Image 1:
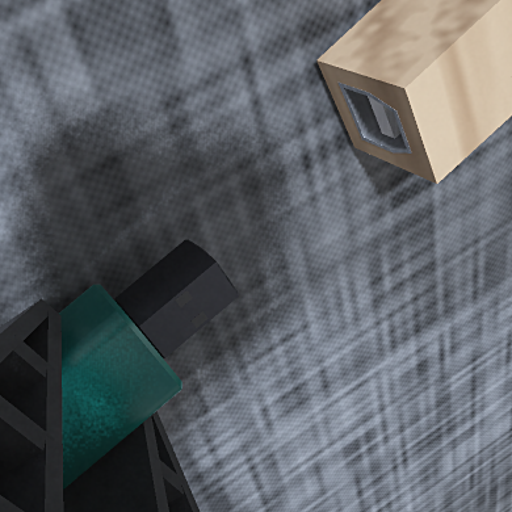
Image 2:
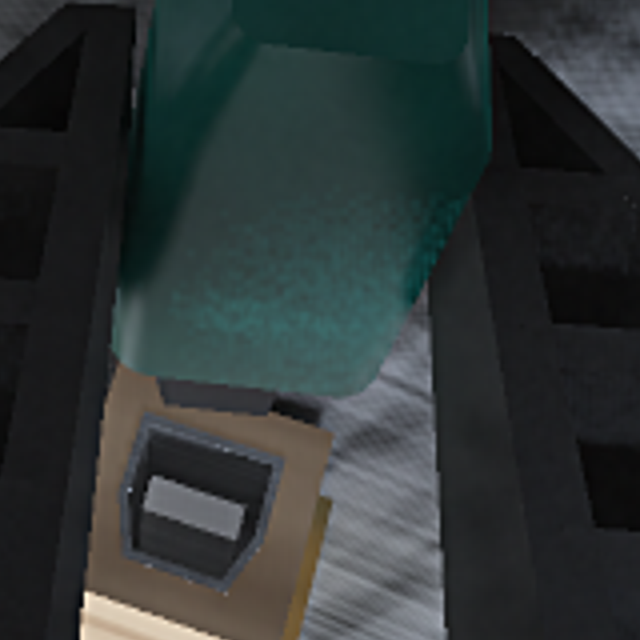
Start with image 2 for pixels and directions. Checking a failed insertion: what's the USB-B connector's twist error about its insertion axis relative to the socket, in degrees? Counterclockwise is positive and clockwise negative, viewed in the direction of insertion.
13.3°
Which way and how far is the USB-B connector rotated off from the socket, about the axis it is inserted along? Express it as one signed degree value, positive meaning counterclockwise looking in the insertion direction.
+13.3°
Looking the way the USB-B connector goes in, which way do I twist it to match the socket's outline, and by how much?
Clockwise, 13.3°
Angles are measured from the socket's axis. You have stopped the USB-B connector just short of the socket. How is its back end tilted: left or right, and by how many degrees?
Right, 4.0°
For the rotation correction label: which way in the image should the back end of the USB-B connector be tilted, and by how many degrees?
Left, 4.0°
